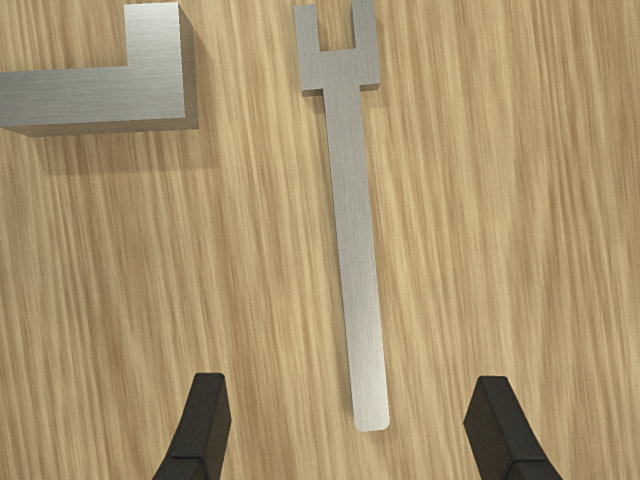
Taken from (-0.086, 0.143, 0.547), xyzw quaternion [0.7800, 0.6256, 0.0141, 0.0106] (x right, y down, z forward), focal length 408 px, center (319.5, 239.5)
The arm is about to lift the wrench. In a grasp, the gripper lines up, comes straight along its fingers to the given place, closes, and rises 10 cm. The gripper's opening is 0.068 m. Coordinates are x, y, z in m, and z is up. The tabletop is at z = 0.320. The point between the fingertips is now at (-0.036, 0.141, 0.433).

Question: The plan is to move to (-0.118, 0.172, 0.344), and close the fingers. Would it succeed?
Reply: No
